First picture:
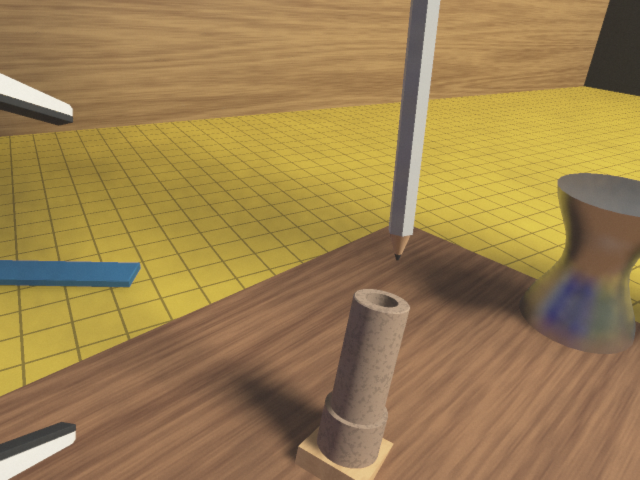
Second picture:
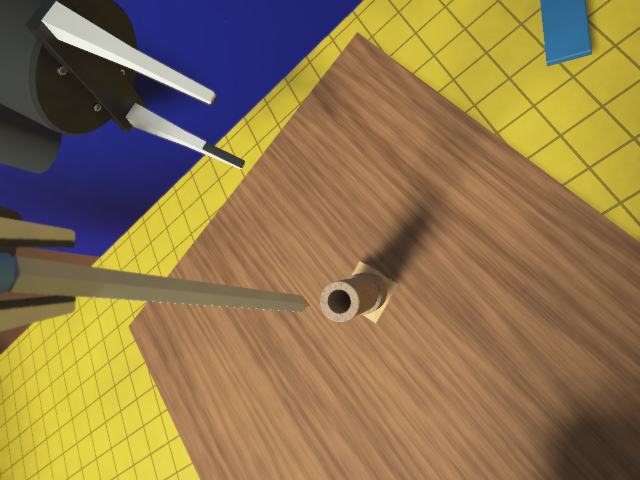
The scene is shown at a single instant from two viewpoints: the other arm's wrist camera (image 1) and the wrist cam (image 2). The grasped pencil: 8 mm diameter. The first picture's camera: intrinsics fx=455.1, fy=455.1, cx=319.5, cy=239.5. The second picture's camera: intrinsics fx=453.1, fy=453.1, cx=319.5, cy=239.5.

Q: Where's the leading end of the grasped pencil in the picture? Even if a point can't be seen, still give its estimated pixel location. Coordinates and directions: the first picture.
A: [397, 260]
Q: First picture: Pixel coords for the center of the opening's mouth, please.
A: [381, 300]
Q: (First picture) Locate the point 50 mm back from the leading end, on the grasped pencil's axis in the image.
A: [414, 97]
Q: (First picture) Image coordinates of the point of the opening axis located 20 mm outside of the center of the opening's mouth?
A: [394, 246]
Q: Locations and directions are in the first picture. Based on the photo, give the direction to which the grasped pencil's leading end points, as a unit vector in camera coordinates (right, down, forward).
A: [-0.04, 0.93, 0.36]
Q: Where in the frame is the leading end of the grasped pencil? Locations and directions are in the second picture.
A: [308, 304]
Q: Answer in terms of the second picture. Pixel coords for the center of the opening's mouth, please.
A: [339, 301]
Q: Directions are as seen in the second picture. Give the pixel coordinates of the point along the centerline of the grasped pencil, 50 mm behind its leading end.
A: [246, 298]
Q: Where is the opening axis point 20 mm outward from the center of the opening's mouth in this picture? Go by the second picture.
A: [326, 305]
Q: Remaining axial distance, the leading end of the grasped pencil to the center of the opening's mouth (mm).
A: 17.9 mm
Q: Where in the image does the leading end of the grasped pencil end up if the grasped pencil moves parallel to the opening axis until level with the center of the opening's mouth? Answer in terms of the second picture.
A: [321, 300]
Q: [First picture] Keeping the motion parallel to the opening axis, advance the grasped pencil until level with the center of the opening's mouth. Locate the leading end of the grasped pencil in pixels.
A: [385, 310]
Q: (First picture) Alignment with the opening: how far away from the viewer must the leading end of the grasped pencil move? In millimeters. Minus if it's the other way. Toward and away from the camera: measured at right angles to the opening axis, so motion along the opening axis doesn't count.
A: 9.1
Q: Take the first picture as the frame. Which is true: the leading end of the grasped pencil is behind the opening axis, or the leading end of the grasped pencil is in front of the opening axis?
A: In front
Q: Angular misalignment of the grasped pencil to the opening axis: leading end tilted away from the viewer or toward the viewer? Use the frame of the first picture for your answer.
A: Away
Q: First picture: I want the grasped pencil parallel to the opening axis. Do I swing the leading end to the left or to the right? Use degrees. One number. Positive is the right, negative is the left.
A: -7
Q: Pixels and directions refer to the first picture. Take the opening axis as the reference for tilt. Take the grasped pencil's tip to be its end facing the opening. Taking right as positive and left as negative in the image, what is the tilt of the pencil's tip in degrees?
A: 7°
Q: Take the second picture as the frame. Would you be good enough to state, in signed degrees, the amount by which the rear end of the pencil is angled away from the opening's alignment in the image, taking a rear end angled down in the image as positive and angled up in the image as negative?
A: -10°
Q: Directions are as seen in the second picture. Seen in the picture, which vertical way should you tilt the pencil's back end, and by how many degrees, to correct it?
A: Down, 10°
